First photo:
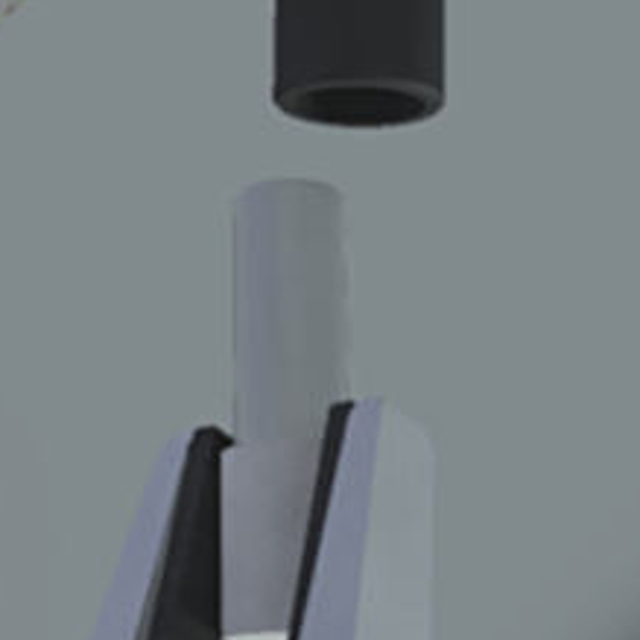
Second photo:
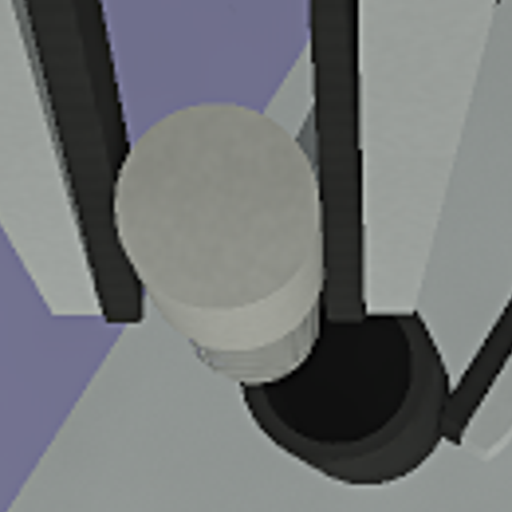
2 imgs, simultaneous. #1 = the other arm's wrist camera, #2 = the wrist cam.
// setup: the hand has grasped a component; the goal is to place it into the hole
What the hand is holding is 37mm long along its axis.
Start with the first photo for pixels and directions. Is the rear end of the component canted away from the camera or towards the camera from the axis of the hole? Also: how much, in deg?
Towards, 4.7°
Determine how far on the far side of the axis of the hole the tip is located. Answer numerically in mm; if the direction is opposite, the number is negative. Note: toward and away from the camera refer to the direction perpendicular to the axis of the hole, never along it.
1.0
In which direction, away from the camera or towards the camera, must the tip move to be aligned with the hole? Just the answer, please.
Towards
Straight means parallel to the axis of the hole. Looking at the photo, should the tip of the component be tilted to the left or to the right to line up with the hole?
To the right.
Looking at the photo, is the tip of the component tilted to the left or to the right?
To the left.
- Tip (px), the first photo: [289, 195]
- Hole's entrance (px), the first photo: [359, 106]
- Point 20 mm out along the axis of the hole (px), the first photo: [356, 336]
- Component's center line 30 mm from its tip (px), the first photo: [295, 549]
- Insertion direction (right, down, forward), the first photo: [0.00, -0.98, 0.19]
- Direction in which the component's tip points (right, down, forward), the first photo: [-0.04, -0.96, 0.26]
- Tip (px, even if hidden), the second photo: [253, 318]
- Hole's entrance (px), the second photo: [335, 366]
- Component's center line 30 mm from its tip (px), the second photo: [225, 232]
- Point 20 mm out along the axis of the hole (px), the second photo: [306, 335]
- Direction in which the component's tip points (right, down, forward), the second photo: [-0.02, -0.03, 1.00]
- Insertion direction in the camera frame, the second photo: [0.05, -0.08, 1.00]
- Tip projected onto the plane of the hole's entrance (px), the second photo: [266, 331]
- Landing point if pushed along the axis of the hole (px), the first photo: [291, 107]
